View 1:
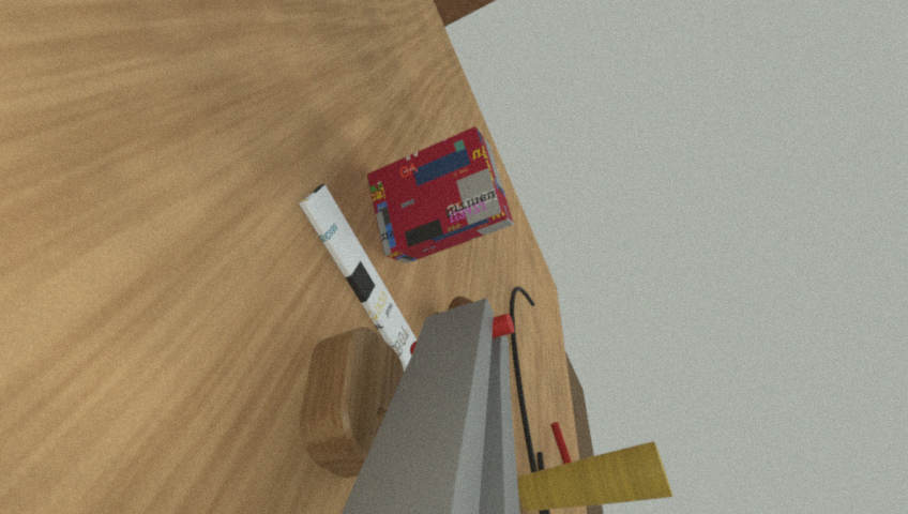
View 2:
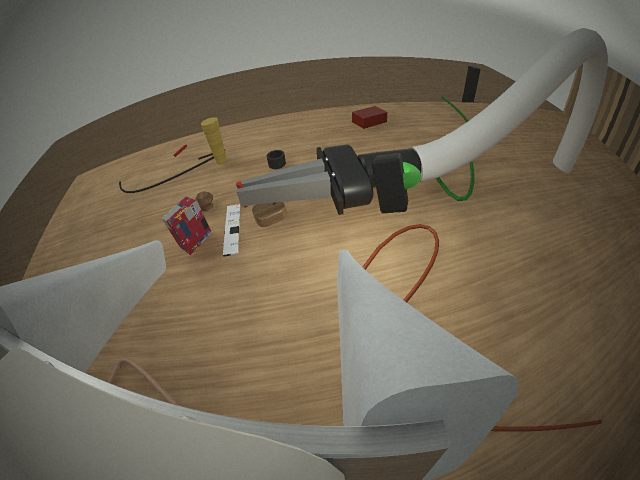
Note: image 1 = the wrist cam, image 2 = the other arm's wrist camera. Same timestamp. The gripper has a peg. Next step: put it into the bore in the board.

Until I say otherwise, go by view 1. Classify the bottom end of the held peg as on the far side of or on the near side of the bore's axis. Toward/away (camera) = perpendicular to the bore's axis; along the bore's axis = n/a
Far side
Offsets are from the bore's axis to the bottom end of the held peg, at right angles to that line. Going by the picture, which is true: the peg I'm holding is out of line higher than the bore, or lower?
higher
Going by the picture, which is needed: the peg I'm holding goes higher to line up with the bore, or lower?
lower
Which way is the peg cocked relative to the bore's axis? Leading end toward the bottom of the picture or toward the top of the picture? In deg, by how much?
0°
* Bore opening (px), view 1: (385, 420)
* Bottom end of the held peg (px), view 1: (411, 352)
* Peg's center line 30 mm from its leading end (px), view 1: (487, 329)
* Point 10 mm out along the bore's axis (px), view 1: (414, 413)
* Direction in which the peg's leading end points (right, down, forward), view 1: [-0.90, 0.32, 0.30]
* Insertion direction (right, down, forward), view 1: [-0.90, 0.32, 0.30]
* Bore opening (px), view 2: (272, 203)
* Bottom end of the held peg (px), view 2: (246, 206)
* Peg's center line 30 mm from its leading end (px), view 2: (240, 188)
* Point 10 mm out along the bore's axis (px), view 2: (270, 197)
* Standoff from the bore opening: 0.2 mm
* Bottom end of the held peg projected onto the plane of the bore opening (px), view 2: (246, 207)
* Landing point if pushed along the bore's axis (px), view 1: (410, 352)
